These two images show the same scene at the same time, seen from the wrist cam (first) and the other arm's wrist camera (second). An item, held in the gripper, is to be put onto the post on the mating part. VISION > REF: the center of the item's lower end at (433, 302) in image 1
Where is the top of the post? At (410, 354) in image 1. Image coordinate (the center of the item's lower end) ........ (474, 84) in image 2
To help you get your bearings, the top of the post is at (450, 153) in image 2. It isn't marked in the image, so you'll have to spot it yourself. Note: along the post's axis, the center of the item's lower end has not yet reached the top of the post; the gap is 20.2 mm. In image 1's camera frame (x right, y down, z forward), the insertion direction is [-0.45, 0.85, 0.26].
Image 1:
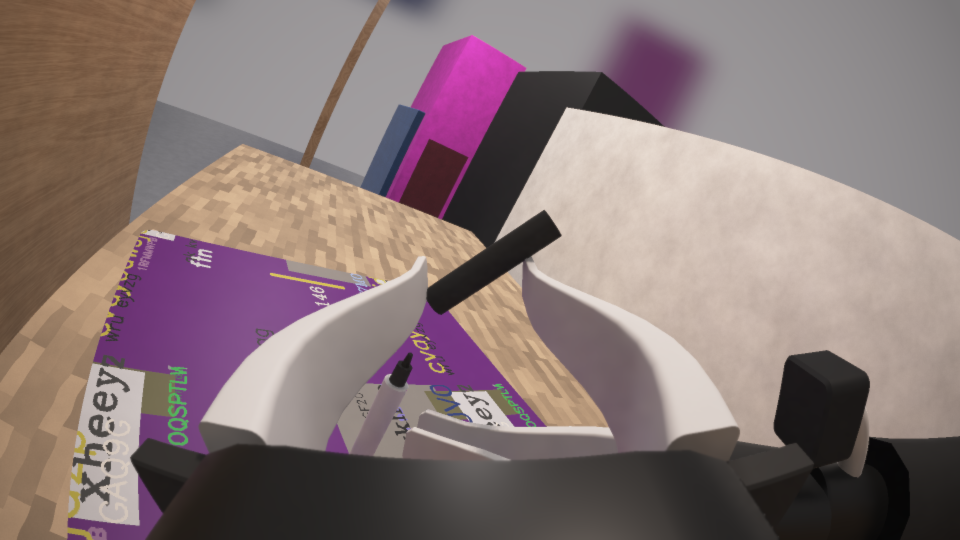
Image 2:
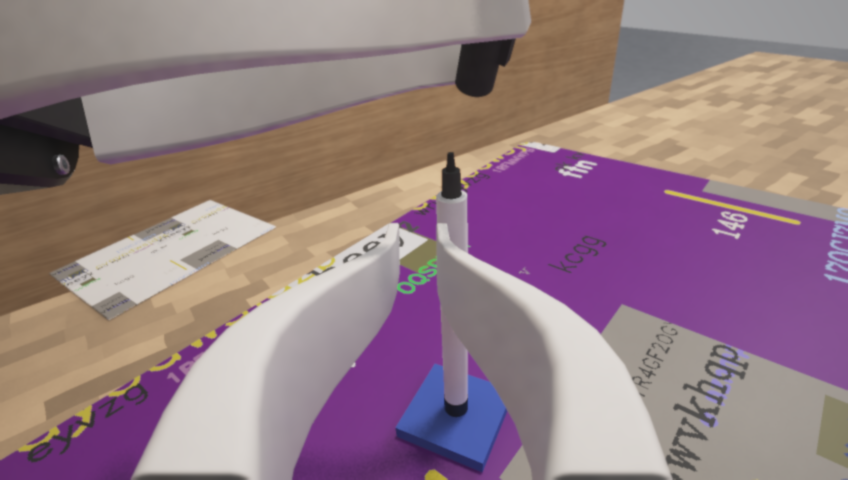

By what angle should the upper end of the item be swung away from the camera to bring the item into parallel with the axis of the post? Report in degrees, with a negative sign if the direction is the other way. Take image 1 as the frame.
-2.4
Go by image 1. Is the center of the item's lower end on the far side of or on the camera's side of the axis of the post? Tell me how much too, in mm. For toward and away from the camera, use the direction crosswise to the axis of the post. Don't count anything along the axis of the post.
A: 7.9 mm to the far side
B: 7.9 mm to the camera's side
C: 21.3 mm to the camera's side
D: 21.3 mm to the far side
A
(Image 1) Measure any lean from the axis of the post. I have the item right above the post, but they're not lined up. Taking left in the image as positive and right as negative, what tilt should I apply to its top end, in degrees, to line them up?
28.1°
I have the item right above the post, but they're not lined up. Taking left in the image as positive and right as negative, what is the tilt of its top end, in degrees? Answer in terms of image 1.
-28.1°
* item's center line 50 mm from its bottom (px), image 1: (544, 228)
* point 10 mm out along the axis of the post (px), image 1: (421, 333)
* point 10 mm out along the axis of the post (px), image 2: (449, 121)
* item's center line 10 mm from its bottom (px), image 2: (480, 55)
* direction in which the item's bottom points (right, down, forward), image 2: [-0.08, 0.51, 0.86]
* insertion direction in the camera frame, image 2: [0.05, 0.84, 0.53]
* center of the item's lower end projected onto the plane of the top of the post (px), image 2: (473, 148)
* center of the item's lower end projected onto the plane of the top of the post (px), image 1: (412, 343)
